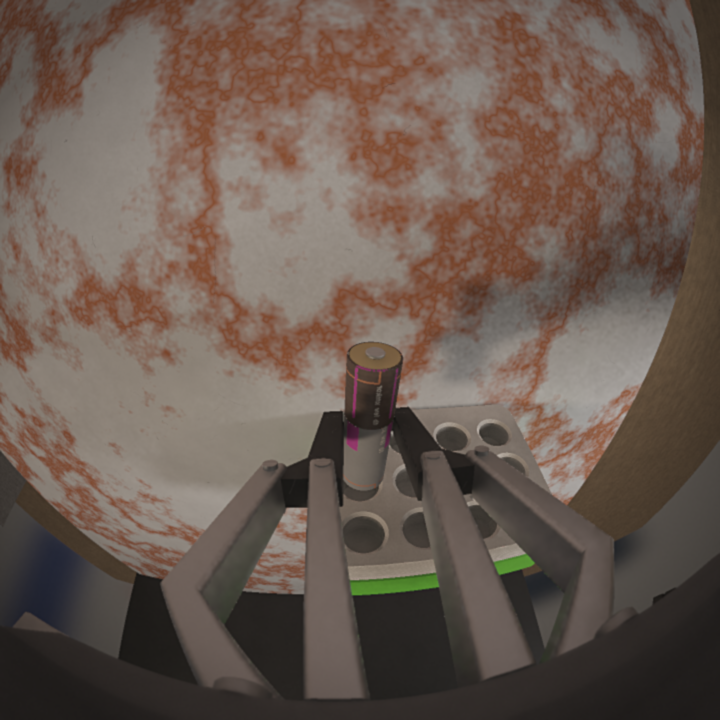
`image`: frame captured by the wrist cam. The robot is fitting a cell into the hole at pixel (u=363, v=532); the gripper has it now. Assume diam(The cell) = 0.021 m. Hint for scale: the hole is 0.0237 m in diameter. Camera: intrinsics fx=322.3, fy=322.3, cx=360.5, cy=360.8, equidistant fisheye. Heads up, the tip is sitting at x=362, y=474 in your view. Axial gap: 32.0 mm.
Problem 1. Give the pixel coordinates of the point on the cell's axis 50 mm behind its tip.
x=371, y=397
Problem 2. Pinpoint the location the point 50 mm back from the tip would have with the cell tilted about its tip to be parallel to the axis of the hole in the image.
x=365, y=401
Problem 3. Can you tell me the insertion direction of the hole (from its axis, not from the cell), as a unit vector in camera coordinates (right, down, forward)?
[-0.01, 0.82, 0.58]
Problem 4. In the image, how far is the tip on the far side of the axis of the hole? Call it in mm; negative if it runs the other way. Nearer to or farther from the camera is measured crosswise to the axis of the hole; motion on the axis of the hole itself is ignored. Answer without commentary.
18.3
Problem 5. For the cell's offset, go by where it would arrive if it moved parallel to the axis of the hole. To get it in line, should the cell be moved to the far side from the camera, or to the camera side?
To the camera side, 18.3 mm.
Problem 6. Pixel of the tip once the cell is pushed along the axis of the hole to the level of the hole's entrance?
x=361, y=504
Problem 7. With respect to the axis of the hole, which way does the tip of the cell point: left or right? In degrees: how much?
Left, 3 degrees
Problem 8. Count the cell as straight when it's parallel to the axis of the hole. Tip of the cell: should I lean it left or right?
Right.
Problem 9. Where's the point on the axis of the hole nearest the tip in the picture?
x=364, y=505
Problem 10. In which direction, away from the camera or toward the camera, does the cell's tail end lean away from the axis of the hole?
Away
